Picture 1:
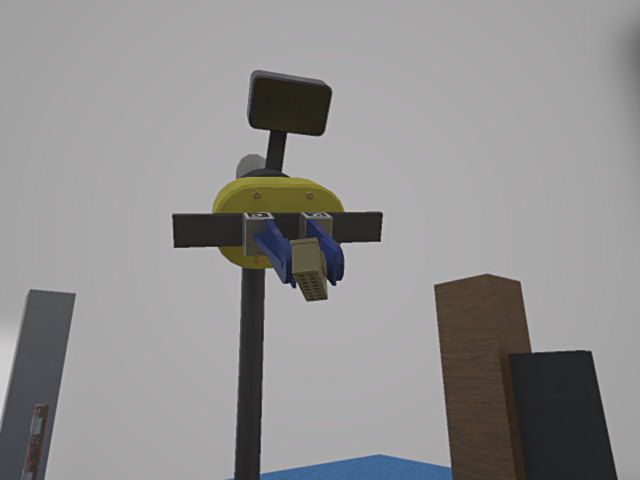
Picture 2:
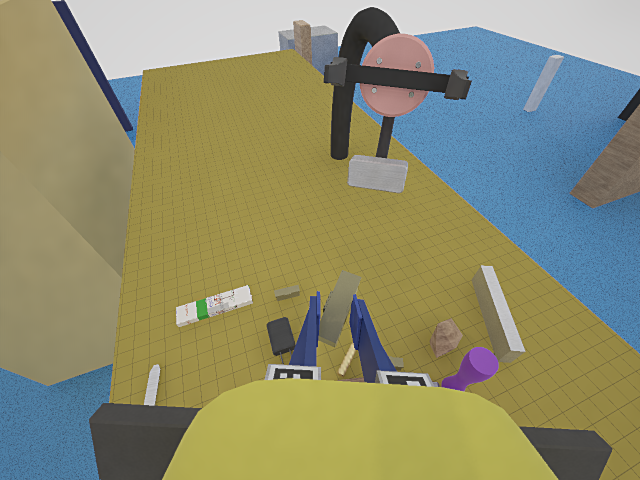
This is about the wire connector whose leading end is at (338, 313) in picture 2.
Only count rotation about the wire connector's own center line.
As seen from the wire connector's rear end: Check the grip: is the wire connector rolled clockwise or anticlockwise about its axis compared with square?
Clockwise
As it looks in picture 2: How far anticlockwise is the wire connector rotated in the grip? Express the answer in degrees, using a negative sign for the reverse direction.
-21
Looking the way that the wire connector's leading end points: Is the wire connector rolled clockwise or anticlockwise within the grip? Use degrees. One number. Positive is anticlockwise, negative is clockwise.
-21
